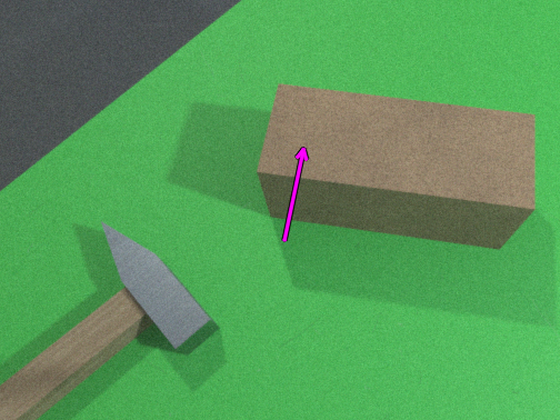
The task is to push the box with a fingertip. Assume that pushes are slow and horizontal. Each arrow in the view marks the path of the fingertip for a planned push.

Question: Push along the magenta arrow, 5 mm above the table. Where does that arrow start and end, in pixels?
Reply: From (284, 240) to (303, 149)

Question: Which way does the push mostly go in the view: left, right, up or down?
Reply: up

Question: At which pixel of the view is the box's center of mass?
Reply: (393, 169)

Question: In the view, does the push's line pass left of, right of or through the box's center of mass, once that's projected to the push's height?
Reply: Left of it

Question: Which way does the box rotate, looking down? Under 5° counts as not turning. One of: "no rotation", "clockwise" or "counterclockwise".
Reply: clockwise
